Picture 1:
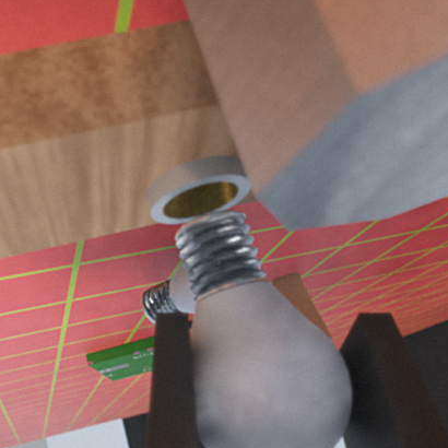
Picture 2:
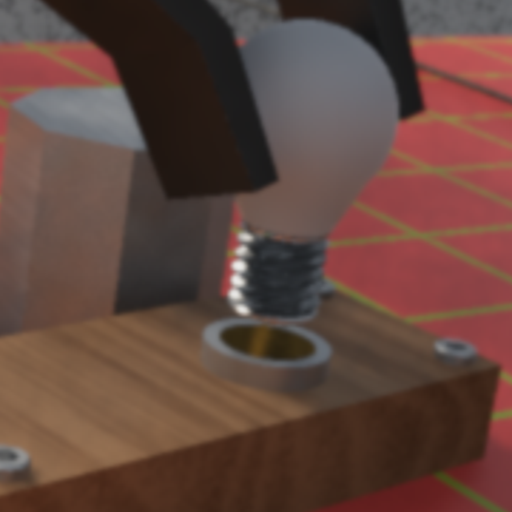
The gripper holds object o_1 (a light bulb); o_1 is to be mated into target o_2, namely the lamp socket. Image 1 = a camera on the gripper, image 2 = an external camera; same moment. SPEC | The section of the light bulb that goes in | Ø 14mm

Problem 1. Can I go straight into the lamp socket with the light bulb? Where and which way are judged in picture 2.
Yes. It's lined up and straight, so push it straight in.
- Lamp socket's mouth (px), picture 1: (200, 201)
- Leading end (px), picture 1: (208, 225)
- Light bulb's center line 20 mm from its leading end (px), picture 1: (243, 328)
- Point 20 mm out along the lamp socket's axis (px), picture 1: (232, 300)
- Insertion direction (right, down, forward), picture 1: [-0.25, -0.91, 0.34]
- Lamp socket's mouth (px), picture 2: (267, 342)
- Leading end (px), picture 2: (272, 309)
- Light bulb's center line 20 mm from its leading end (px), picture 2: (293, 183)
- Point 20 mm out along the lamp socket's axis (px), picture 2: (286, 217)
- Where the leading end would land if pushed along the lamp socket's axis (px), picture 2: (267, 341)
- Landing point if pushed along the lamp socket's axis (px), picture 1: (200, 201)

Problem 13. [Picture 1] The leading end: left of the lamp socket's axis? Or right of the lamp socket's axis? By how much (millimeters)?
0.1 mm right

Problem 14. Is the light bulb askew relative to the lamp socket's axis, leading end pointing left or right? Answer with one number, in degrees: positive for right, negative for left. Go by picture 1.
-1
